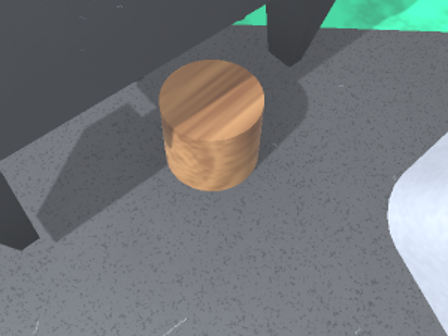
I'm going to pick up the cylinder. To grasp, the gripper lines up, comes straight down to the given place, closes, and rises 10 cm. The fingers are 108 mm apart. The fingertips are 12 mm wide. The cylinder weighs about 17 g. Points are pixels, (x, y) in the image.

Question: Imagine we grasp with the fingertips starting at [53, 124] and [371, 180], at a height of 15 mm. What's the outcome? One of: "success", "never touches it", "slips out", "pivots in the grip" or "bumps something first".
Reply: success
